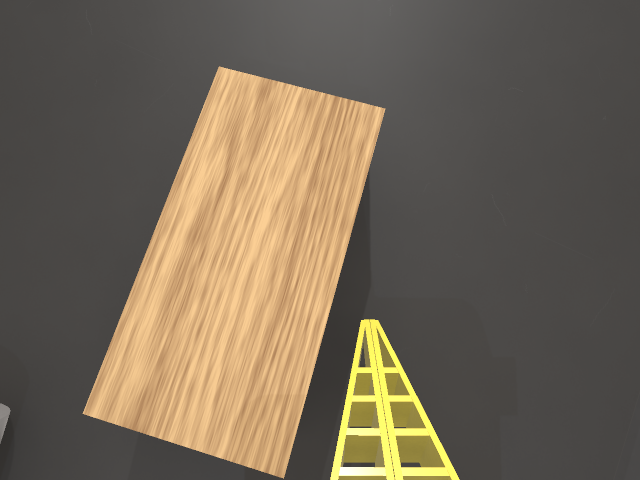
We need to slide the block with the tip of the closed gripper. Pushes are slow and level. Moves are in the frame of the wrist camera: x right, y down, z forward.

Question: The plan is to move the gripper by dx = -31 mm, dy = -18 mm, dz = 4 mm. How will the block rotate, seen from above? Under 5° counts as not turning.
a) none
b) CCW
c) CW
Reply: a

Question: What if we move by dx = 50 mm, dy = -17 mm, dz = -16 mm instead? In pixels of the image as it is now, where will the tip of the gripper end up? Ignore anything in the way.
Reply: (520, 288)

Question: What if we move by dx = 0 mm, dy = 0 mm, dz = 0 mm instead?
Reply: (369, 327)

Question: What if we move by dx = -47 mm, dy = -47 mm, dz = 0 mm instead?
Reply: (247, 208)

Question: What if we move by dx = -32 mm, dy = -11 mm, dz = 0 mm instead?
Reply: (286, 300)

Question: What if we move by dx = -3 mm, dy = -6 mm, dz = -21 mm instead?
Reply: (368, 323)
